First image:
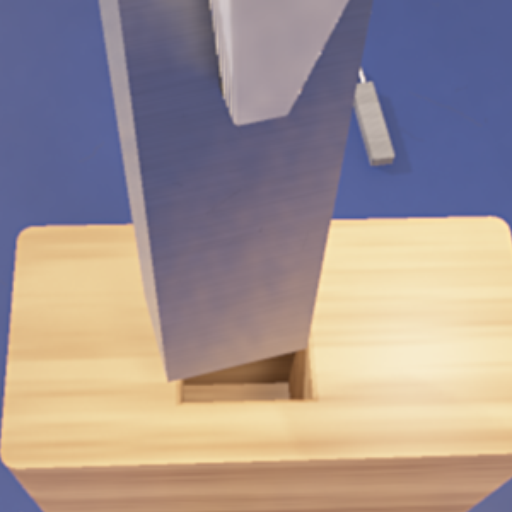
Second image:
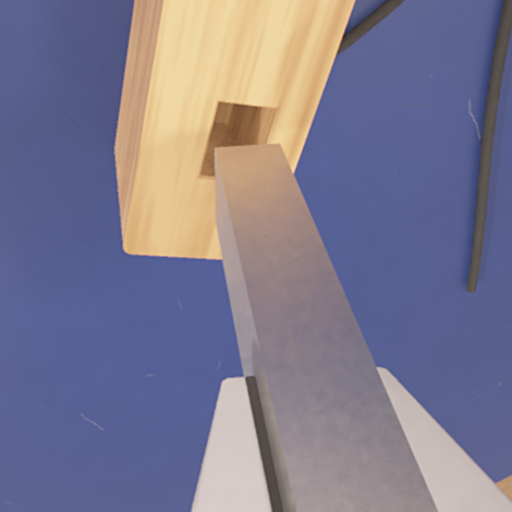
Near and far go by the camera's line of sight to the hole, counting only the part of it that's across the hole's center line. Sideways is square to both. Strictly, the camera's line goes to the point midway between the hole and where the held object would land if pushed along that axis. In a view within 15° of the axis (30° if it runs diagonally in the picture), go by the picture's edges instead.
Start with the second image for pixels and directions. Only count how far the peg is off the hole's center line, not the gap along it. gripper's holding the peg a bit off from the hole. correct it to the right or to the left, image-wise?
to the right
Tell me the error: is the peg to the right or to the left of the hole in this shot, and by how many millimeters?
To the left, 2 millimeters
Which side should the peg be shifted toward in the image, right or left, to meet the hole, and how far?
Right, 2 mm
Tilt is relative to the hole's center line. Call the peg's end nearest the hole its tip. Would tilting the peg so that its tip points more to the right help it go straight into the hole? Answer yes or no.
no
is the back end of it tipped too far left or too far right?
left
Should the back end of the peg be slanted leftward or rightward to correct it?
It should be slanted rightward.
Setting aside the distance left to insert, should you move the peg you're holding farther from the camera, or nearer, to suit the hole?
Nearer
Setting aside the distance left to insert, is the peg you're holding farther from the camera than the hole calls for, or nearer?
Farther
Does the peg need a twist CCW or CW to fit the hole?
It needs a 13° twist CW.
